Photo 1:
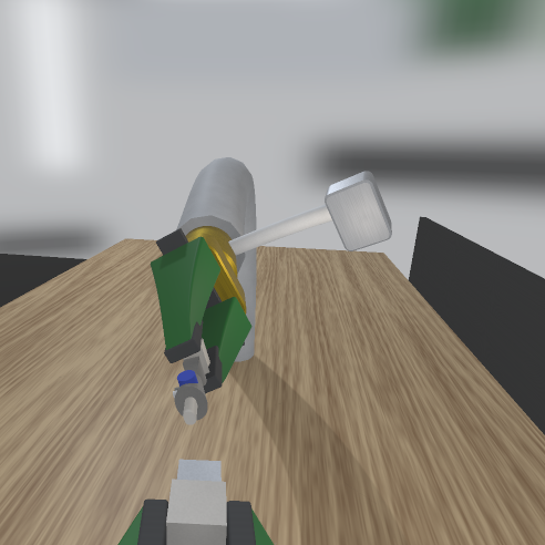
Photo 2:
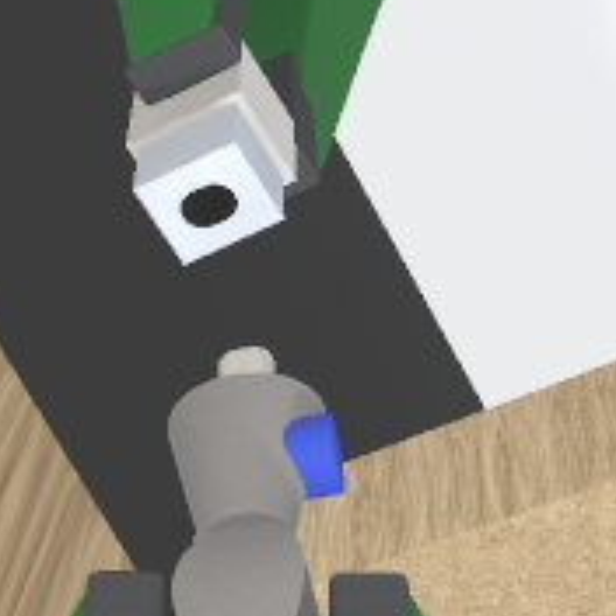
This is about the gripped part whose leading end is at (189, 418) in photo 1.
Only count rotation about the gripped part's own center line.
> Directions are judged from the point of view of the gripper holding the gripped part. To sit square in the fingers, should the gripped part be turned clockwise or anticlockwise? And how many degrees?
Clockwise, 13°
